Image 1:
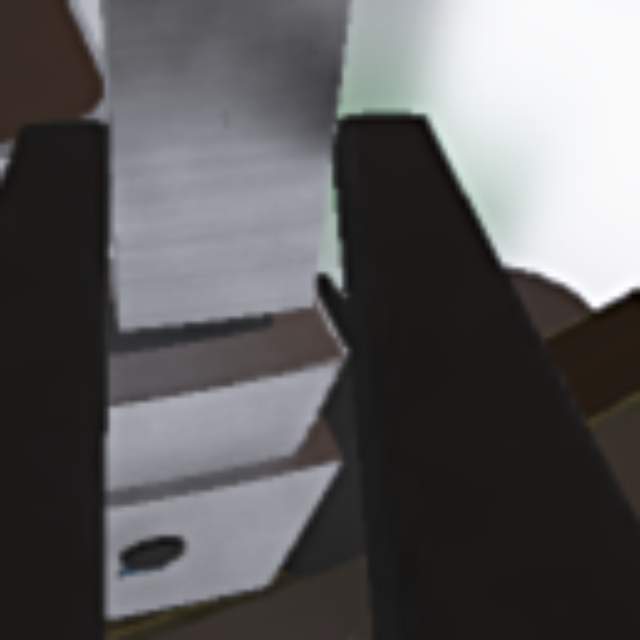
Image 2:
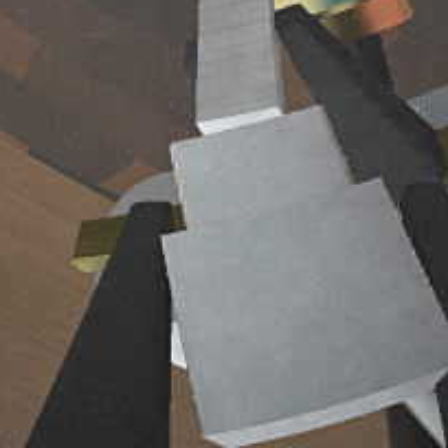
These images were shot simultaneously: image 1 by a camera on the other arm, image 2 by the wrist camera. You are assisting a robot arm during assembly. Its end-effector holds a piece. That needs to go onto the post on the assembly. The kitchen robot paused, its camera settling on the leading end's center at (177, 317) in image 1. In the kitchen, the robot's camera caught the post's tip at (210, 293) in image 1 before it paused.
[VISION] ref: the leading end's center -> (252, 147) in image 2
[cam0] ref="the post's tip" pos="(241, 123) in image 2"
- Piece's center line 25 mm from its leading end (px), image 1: (116, 481)
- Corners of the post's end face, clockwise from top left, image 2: (195, 123), (278, 106), (286, 122), (206, 138)
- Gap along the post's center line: 5.5 mm
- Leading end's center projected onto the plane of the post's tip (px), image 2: (250, 114)
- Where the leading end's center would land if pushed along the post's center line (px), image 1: (177, 276)
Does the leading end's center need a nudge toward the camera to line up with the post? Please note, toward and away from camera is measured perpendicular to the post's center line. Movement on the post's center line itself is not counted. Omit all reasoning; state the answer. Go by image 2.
No
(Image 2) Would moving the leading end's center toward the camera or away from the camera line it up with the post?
Away
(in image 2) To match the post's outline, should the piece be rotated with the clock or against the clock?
against
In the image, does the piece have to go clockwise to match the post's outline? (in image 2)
No.
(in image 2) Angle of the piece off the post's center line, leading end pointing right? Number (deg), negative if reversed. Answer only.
-11
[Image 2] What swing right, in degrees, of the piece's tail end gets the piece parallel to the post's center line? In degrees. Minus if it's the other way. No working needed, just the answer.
-11
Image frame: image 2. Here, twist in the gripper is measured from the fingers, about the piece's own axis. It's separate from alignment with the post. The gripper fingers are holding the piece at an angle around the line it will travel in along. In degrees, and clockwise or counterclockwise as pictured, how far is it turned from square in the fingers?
7 degrees, counterclockwise
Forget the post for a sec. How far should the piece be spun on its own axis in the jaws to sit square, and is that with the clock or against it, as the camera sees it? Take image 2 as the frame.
7 degrees with the clock
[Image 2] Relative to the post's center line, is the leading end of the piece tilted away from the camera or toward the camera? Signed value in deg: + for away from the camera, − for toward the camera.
-1
